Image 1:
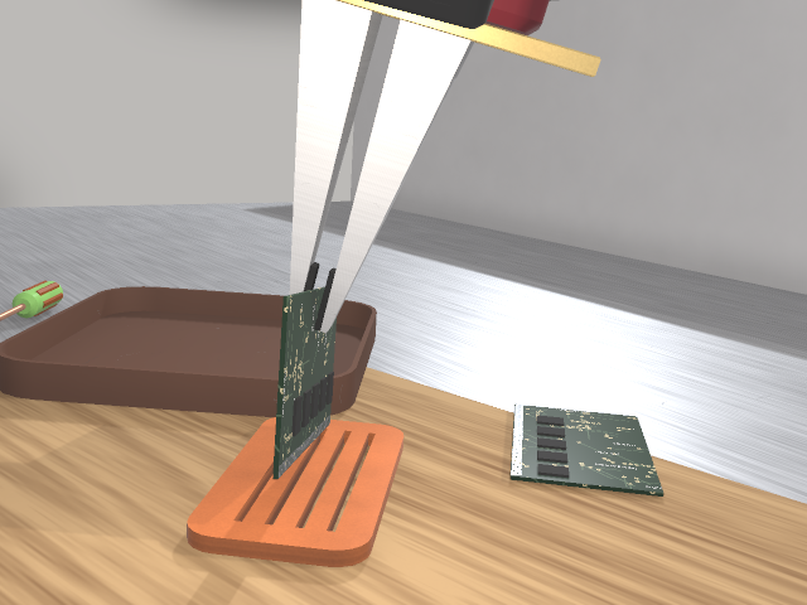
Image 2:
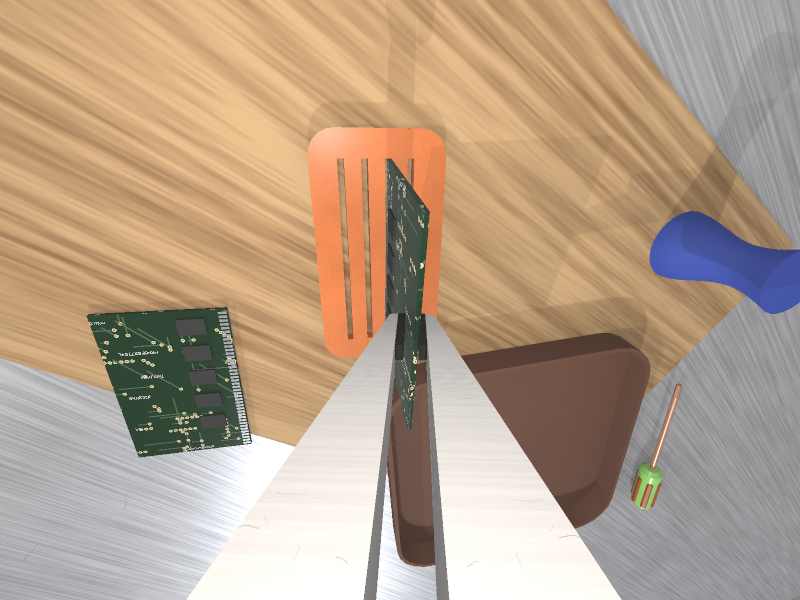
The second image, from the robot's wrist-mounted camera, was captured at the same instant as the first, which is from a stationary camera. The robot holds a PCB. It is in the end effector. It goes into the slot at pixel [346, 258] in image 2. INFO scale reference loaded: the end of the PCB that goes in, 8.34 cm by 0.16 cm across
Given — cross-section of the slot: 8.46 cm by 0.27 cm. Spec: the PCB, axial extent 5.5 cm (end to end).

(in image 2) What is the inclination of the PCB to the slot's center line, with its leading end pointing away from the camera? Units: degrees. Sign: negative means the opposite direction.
-8.2
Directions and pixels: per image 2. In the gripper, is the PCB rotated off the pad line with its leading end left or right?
Left
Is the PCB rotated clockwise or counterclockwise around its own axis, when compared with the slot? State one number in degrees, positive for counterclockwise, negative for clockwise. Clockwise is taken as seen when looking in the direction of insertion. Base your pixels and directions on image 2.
0.0
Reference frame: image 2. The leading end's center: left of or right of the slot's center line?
Right
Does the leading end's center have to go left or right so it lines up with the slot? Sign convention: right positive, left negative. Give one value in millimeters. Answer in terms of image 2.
-17.3
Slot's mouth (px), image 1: (354, 475)
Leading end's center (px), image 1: (305, 448)
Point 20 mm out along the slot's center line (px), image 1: (356, 421)
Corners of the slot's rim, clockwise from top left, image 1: (368, 433), (375, 434), (335, 530), (326, 529)
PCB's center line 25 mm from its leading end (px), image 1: (309, 376)
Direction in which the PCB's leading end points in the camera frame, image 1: [-0.07, 0.99, 0.08]
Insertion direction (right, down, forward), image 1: [-0.06, 0.97, 0.22]
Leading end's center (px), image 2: (387, 259)
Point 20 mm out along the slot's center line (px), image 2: (348, 275)
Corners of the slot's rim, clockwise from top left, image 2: (336, 160), (343, 160), (353, 337), (347, 338)
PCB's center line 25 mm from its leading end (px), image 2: (398, 290)
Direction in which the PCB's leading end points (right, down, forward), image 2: [-0.20, -0.54, 0.82]
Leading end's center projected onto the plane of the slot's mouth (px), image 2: (384, 252)
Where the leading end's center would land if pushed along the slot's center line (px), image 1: (304, 473)
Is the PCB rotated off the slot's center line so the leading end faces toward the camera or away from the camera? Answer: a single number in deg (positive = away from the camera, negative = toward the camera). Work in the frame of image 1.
-8.3
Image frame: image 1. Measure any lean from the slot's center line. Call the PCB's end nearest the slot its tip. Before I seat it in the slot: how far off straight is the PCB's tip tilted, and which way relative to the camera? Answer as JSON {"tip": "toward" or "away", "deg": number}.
{"tip": "toward", "deg": 8.3}
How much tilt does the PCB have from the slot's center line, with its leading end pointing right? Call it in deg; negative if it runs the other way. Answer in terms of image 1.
-1.1
